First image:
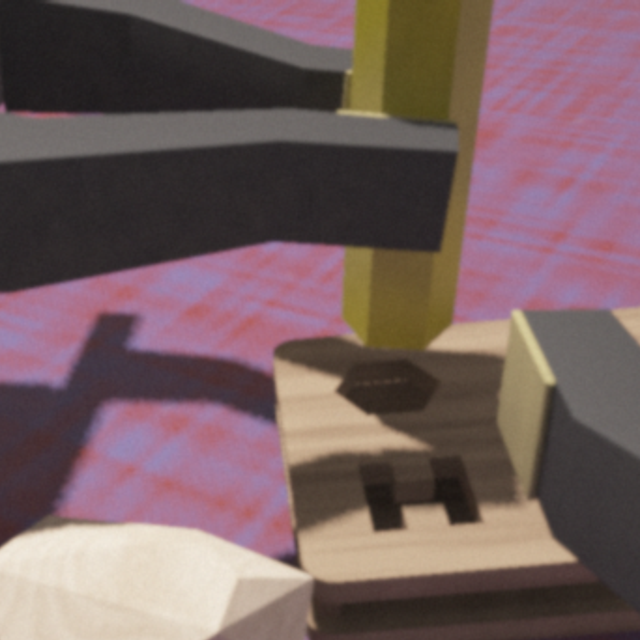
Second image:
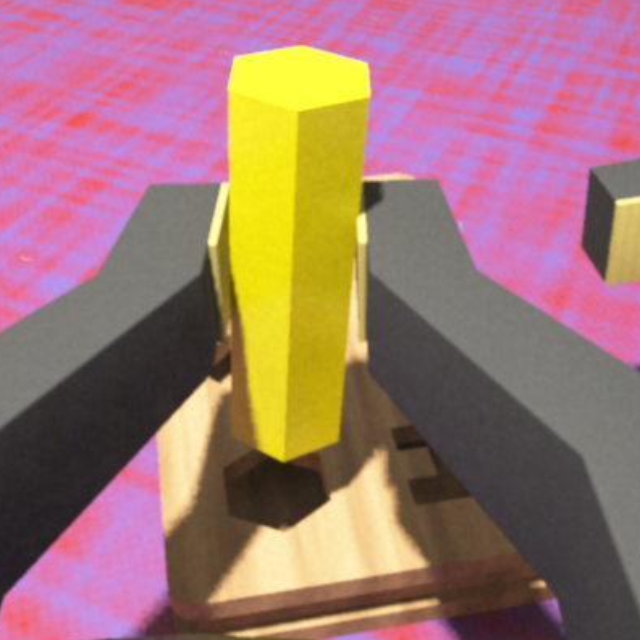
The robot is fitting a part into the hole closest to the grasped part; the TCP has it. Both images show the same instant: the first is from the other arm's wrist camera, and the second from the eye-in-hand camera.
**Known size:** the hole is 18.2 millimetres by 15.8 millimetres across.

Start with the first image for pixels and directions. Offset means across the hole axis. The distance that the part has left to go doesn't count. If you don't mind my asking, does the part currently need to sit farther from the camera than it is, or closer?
farther
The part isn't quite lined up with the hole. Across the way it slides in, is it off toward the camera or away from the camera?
toward
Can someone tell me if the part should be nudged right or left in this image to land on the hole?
It should be nudged left.
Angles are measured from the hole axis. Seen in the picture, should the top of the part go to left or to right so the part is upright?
left
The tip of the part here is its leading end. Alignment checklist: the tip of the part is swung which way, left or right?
left
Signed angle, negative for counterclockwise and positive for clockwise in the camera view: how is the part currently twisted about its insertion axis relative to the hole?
11.5°
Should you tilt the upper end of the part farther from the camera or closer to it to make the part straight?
farther
